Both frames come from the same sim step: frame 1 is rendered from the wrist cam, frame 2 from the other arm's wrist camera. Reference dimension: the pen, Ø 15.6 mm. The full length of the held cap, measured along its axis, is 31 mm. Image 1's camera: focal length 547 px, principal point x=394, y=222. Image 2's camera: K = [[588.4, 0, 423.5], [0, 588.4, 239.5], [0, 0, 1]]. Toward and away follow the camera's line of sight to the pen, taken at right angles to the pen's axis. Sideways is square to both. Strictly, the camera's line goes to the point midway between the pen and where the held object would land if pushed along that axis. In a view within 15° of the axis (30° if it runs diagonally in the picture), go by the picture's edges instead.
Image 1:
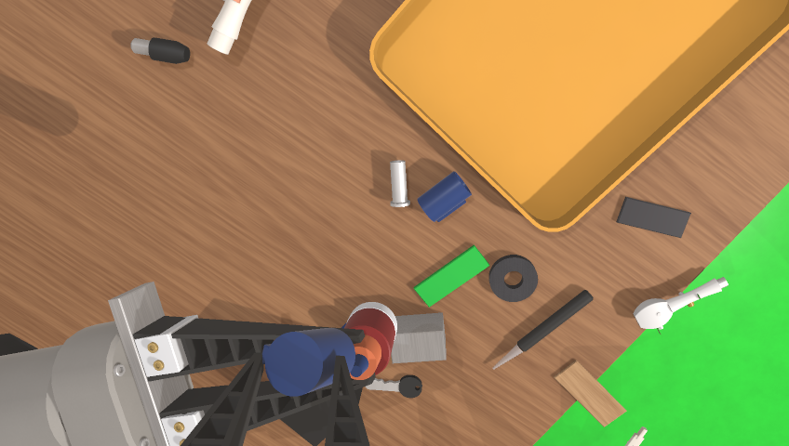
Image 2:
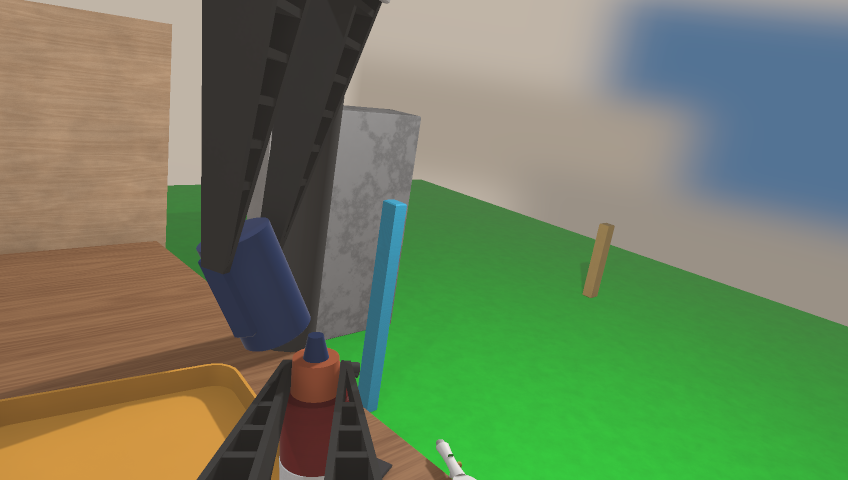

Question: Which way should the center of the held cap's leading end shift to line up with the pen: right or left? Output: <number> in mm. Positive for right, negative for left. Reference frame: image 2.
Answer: 11
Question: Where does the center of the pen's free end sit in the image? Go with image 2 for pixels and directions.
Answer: x=315, y=335
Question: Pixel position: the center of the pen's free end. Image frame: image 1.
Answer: x=355, y=371
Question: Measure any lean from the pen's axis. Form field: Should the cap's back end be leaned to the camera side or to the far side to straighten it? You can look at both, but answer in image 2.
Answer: The back end should be leaned 3° to the far side.
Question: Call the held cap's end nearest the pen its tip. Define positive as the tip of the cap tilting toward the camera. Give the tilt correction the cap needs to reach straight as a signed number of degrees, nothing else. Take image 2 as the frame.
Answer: 3
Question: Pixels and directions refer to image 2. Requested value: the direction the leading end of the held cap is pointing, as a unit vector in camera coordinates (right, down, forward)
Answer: [0.29, 0.88, 0.37]
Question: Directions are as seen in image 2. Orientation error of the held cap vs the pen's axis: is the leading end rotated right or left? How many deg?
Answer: 20° right
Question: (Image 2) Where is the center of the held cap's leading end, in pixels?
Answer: x=277, y=330
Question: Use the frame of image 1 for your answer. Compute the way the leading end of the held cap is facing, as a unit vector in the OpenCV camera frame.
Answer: [0.26, 0.14, 0.96]
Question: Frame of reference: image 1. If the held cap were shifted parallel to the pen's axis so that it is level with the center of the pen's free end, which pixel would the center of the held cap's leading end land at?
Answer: x=332, y=350
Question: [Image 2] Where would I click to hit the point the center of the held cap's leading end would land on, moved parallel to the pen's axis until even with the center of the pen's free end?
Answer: x=277, y=344
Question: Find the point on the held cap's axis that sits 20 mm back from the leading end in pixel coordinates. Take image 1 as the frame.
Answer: x=308, y=360
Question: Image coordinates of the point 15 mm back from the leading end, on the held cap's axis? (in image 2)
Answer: x=256, y=286
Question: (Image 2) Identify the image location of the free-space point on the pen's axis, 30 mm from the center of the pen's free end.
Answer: x=315, y=238
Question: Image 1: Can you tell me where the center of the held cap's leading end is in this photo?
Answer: x=330, y=355
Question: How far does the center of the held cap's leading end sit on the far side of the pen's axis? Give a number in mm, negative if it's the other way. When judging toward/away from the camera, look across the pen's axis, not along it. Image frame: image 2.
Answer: -5
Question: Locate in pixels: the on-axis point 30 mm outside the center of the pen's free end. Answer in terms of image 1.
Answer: x=341, y=411
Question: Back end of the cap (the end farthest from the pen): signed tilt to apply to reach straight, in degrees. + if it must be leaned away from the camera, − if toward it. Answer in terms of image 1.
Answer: 13°
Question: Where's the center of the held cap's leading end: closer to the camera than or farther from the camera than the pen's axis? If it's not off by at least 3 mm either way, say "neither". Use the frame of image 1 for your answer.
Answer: closer
